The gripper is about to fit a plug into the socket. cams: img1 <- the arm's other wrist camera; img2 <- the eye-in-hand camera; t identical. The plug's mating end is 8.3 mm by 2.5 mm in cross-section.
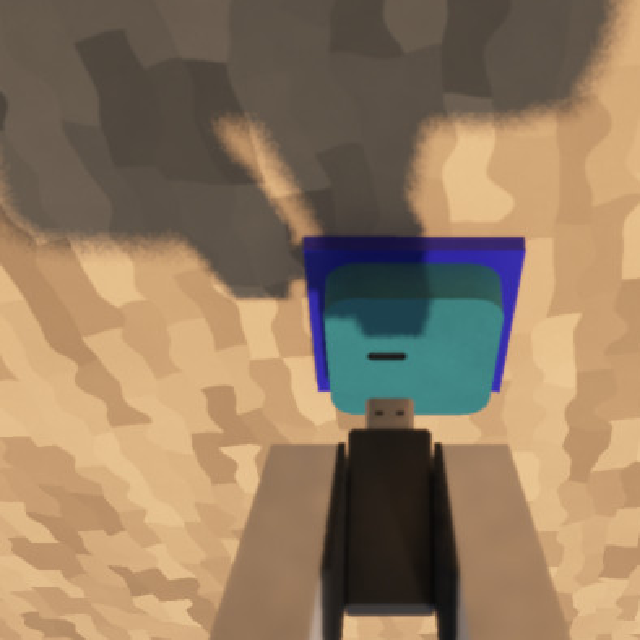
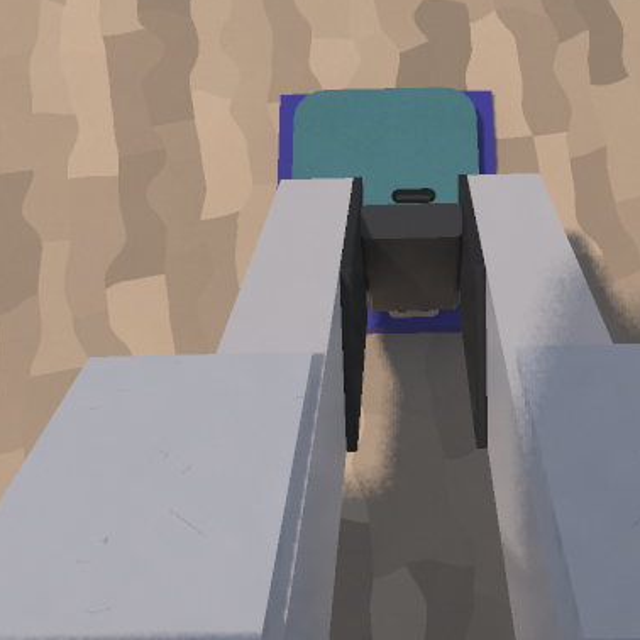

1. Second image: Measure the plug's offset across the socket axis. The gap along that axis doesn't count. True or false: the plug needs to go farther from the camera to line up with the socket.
True
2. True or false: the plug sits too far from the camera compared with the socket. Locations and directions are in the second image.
False
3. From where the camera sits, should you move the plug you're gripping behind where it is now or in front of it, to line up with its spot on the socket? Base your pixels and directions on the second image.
Behind
